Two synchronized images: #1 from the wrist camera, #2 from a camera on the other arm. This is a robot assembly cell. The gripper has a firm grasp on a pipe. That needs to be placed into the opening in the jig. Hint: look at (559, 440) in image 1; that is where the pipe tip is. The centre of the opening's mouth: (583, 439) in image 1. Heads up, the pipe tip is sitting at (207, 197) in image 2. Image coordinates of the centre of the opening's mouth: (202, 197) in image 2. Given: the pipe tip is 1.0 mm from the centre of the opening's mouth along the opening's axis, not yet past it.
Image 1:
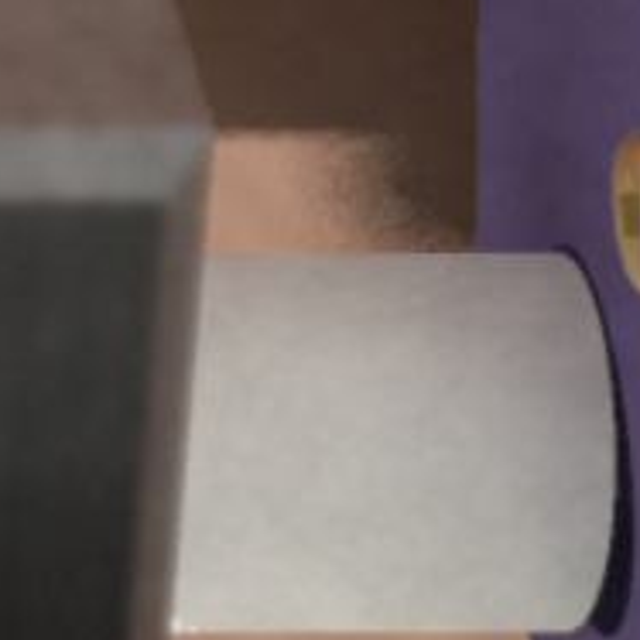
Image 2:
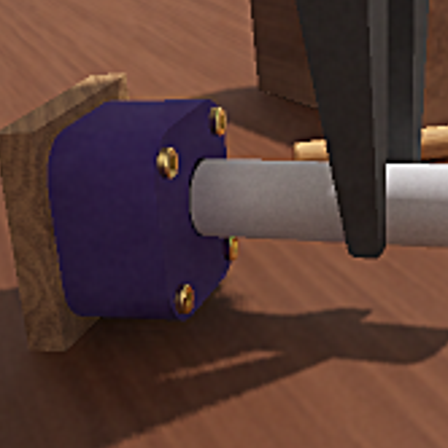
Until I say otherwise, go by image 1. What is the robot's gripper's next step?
Tilt the pipe's tail end 5 deg toward the bottom of the picture and 4 deg further from the camera, pivoting on its leading end. Then push it straight in.
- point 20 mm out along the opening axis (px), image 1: (94, 479)
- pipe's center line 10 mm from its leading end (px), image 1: (315, 440)
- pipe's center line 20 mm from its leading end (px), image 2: (300, 201)
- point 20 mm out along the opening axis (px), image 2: (299, 198)
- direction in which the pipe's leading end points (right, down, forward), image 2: [-0.90, -0.05, 0.44]
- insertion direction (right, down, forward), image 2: [-0.94, -0.02, 0.35]
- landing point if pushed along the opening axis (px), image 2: (202, 197)
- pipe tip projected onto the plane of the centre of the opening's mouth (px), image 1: (583, 438)
